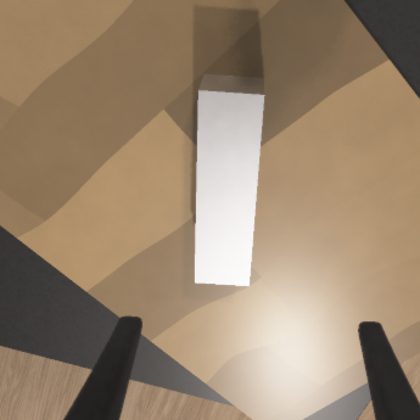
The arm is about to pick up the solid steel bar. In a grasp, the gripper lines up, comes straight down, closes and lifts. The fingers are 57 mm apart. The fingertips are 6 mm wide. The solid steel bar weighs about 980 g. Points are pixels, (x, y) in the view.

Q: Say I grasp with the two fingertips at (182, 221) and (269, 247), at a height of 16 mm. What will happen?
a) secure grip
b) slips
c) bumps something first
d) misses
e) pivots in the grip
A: e
